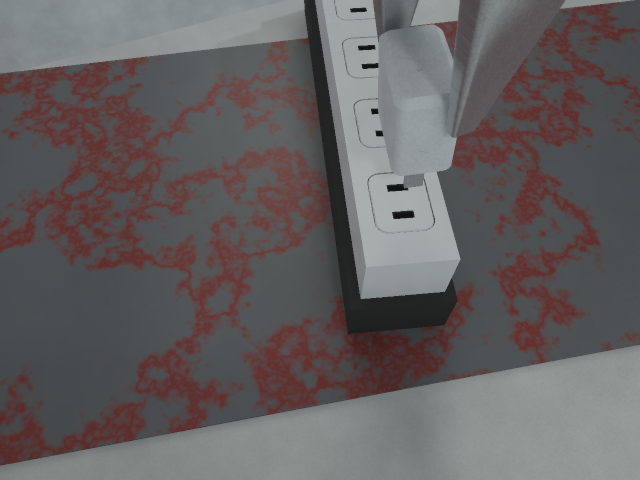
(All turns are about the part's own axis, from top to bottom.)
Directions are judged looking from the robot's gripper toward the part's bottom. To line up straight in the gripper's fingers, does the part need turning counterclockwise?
Yes
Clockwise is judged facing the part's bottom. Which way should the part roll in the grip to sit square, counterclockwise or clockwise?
Clockwise
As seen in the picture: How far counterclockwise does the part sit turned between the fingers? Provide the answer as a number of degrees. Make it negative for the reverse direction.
-19
